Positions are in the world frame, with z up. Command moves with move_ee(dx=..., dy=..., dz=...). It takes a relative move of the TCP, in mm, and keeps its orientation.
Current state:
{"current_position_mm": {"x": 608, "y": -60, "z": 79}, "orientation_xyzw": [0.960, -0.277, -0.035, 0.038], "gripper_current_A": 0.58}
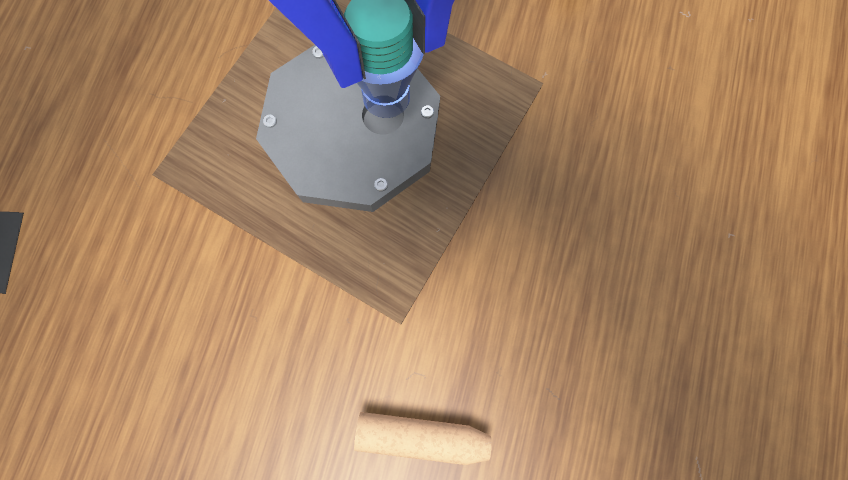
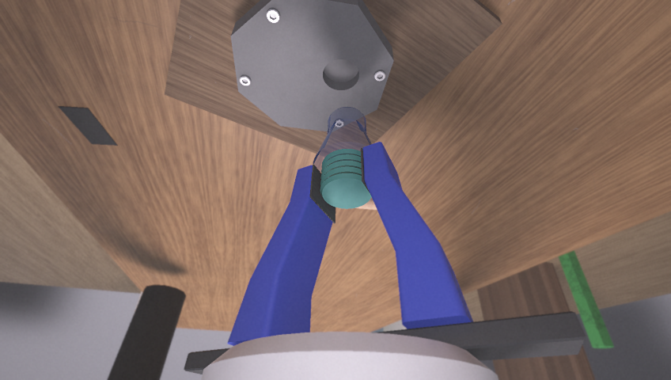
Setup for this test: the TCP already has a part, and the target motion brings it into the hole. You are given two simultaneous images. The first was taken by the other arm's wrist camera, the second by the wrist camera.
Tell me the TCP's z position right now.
79

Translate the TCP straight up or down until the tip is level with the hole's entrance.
move_ee(dx=0, dy=0, dz=-29)

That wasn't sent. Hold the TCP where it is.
move_ee(dx=0, dy=0, dz=0)
